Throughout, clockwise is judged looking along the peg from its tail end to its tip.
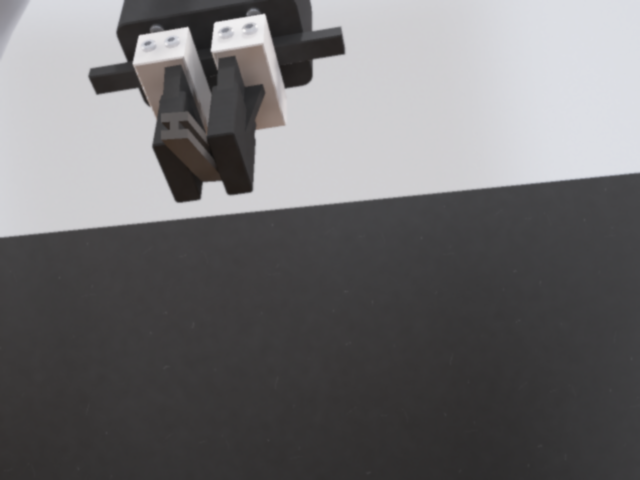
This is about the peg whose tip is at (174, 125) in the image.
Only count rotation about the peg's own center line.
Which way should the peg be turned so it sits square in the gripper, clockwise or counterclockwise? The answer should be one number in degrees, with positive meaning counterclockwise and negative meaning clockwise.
-5
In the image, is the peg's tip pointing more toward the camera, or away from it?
Toward
